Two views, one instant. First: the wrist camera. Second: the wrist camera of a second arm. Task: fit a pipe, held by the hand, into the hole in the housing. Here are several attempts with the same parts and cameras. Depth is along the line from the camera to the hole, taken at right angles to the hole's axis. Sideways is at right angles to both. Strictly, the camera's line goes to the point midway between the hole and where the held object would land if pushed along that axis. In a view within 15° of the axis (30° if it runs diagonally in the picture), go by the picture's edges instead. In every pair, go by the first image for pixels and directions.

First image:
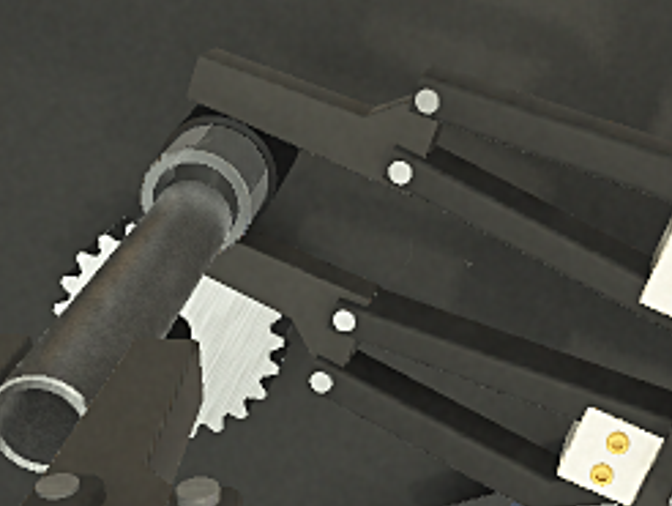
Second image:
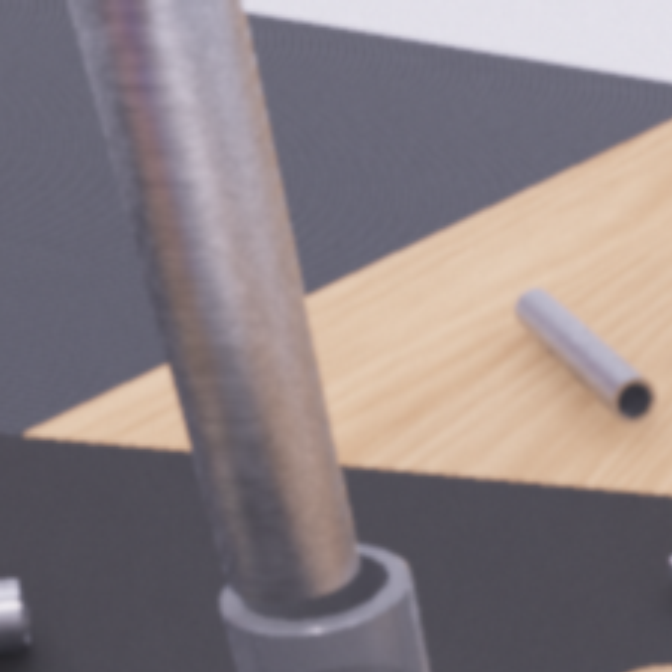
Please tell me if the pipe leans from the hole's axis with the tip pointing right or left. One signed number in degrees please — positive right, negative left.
0

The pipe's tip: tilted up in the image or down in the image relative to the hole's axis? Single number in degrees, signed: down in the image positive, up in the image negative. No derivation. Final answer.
0

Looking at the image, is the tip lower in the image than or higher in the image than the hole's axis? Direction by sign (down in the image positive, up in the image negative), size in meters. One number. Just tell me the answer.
0.002

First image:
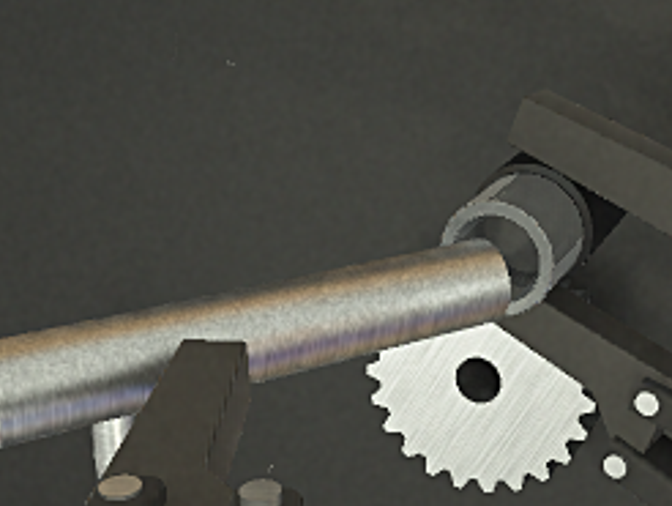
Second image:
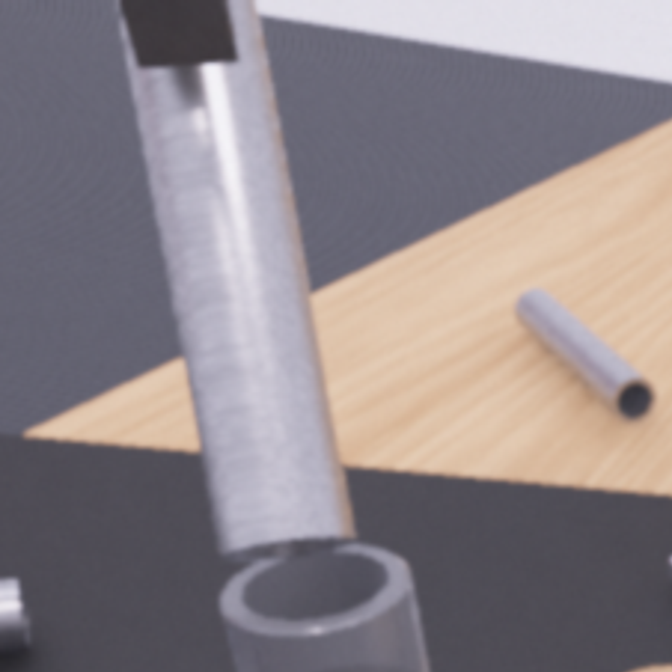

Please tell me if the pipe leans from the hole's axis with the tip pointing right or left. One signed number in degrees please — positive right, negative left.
34

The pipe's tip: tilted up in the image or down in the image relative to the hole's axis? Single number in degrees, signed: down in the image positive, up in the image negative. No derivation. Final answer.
1

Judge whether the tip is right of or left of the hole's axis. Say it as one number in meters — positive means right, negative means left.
0.000

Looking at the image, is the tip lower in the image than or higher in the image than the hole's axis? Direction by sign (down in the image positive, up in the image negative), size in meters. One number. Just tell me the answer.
0.002

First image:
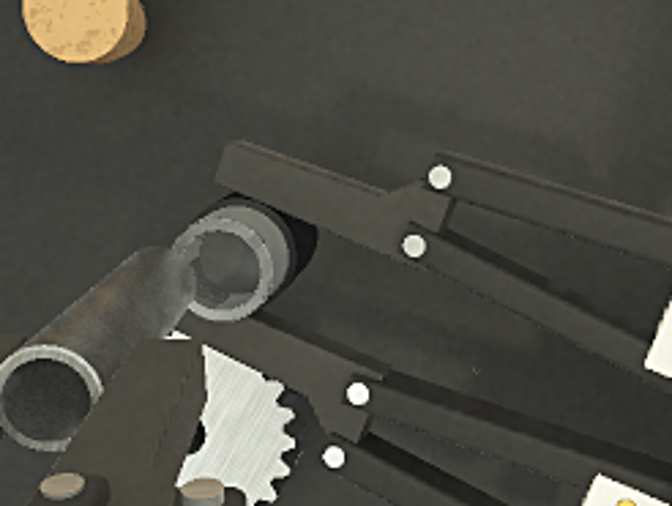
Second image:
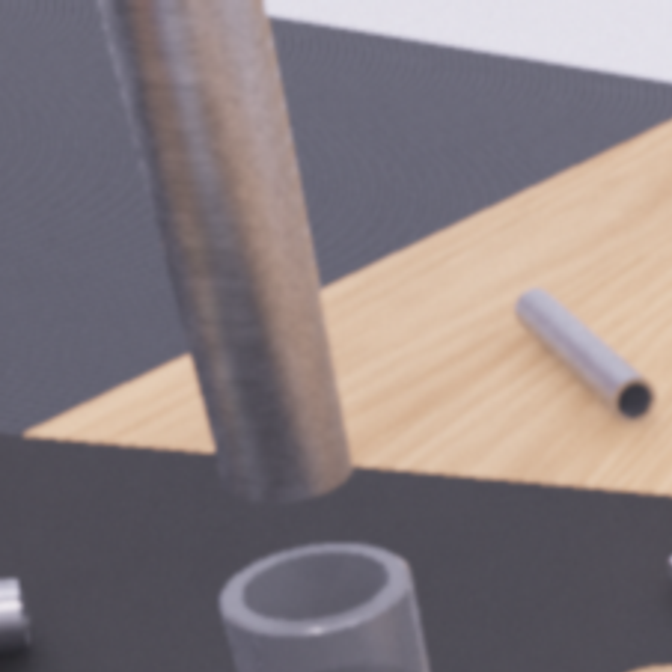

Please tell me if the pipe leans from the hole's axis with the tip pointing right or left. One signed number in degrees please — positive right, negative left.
-6

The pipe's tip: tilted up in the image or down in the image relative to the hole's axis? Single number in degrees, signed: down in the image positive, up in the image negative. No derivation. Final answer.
1

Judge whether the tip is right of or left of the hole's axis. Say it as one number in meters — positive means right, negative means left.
-0.009

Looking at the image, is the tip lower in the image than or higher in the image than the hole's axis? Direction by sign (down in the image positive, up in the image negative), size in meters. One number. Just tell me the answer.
0.000

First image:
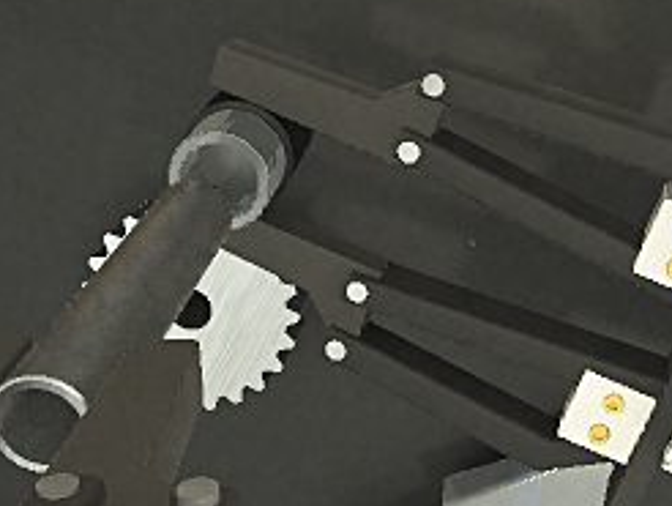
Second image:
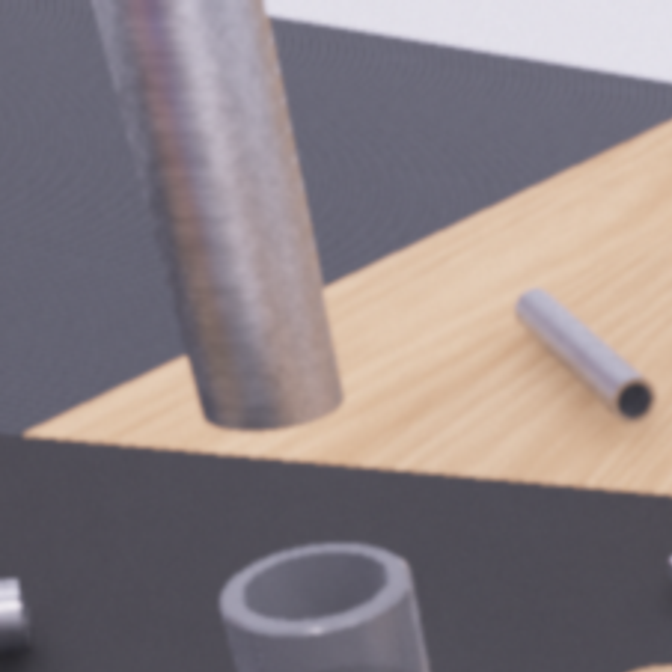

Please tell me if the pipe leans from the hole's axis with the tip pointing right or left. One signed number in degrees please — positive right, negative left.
0

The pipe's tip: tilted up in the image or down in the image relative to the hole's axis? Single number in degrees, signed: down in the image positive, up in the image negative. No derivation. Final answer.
0

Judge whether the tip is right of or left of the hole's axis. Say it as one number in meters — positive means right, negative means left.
0.000

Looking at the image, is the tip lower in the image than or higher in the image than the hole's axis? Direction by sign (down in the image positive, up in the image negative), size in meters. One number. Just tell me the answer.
0.000

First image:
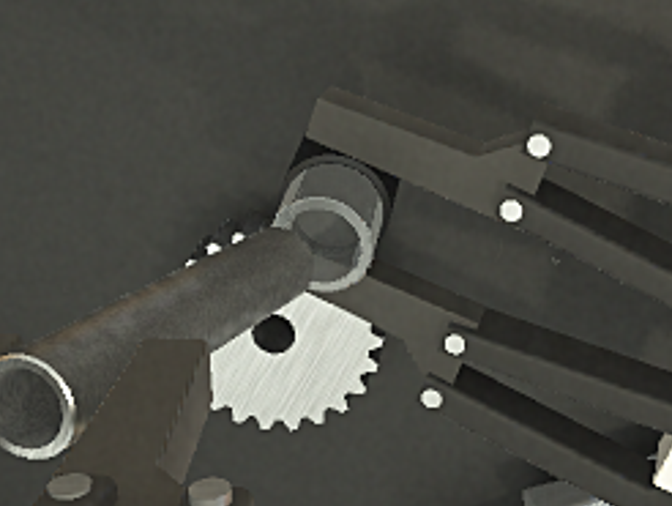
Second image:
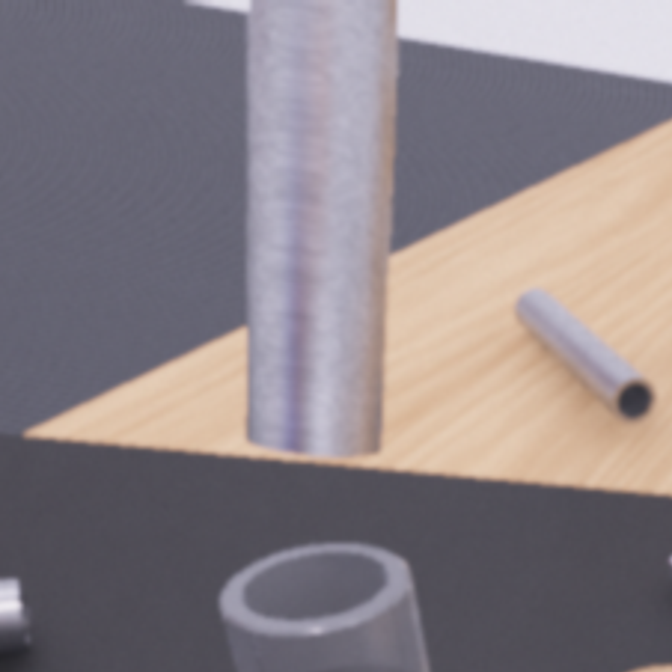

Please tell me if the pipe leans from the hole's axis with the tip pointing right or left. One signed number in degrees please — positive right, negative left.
16

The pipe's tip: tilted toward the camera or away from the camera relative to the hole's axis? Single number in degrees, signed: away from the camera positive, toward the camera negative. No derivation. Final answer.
7

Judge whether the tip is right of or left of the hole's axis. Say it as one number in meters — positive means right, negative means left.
-0.006

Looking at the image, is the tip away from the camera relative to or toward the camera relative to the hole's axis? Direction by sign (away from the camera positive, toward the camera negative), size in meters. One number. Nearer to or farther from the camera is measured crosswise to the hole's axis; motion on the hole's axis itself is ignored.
-0.001
